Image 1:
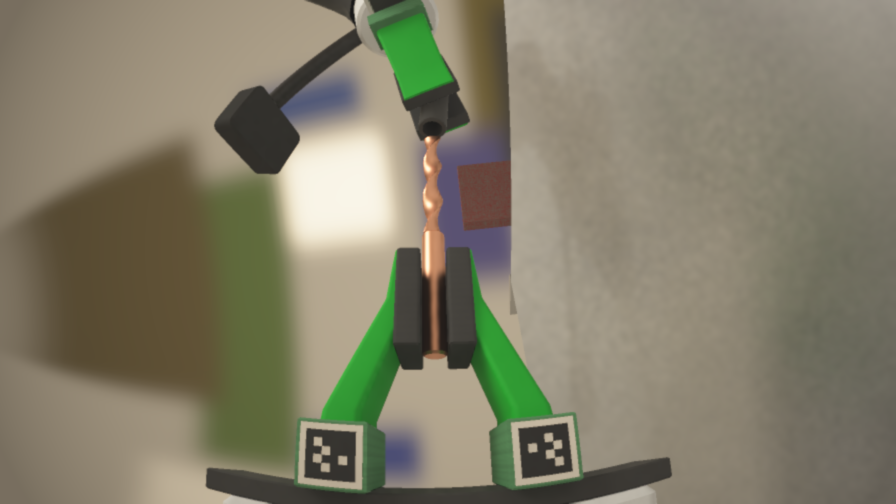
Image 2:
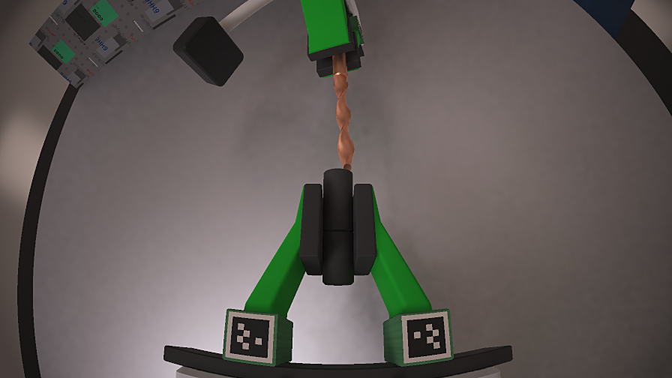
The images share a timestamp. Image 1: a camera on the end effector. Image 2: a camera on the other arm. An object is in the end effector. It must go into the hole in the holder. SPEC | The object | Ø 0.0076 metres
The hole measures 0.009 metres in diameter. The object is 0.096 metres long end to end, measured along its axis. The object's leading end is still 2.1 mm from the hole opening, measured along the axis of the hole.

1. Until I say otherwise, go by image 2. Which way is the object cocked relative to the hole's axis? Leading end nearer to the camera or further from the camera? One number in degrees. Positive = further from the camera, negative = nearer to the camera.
-4.9
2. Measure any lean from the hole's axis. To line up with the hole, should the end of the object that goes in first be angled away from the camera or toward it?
away
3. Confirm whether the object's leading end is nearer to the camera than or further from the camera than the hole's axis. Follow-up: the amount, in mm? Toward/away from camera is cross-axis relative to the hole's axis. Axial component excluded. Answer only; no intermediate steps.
0.9 mm nearer
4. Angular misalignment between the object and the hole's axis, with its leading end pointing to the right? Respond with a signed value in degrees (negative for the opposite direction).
3.0
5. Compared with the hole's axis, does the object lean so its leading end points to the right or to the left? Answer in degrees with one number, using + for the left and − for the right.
-3.0
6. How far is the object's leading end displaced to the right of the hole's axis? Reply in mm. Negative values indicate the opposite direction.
4.0
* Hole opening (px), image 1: (432, 128)
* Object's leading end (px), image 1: (432, 139)
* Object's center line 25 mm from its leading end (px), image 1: (432, 178)
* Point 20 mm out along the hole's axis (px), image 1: (429, 161)
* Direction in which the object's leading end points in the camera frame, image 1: [-0.04, -0.83, 0.56]
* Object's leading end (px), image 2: (347, 167)
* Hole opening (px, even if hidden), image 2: (338, 173)
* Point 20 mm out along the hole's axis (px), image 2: (338, 131)
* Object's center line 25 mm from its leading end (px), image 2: (344, 120)
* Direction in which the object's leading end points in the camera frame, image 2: [0.05, 0.93, -0.37]
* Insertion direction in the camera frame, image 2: [0.00, 0.96, -0.29]
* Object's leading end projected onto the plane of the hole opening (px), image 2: (347, 172)
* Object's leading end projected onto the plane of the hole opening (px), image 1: (432, 135)
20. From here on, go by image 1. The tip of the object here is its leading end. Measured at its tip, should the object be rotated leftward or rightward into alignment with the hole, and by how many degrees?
Rightward, 3.5°
